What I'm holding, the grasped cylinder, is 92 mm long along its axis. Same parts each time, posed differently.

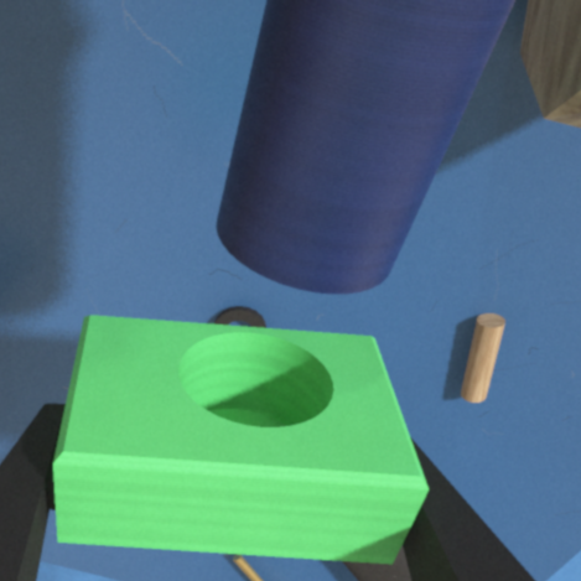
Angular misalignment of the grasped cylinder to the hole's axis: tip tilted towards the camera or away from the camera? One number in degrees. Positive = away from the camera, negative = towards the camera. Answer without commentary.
3
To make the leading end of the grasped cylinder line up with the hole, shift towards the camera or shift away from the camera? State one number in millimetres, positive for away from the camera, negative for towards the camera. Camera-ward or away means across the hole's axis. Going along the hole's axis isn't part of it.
2.8
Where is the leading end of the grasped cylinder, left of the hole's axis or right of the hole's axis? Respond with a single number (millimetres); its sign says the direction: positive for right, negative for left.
3.2
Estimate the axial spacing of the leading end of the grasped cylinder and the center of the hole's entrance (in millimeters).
29.1 mm

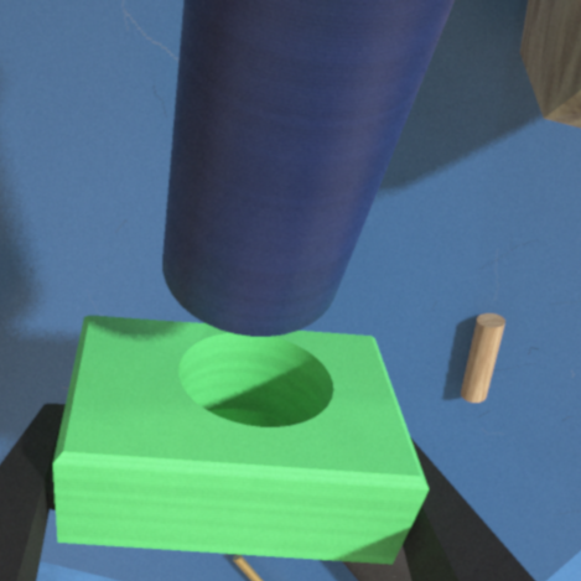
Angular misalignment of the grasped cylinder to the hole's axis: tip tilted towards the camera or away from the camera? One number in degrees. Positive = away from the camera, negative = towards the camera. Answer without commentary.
16
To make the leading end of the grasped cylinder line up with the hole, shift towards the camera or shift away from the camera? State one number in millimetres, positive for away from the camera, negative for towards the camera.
5.7
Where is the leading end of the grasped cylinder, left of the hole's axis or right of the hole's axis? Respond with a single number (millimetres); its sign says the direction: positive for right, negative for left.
-4.3
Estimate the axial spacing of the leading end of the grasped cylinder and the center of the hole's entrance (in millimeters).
24.4 mm
